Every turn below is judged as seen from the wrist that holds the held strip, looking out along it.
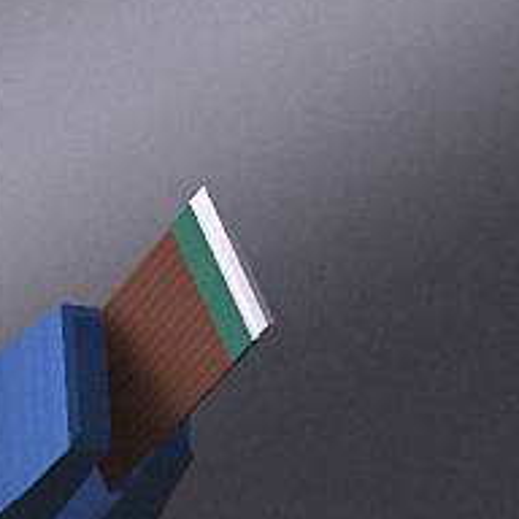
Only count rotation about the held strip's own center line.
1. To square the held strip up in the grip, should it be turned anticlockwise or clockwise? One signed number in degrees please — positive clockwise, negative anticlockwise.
-22

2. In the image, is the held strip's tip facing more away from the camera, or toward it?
Toward

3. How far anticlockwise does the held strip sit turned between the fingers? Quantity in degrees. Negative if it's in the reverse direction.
-22
